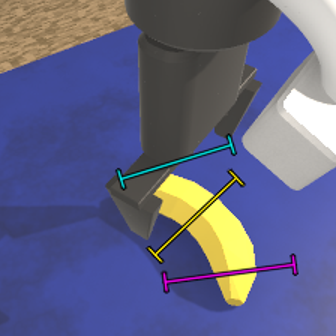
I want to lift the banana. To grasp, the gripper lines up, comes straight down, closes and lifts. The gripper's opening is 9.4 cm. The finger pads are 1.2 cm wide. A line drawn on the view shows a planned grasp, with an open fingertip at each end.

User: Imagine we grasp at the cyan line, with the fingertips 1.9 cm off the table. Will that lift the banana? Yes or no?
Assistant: No
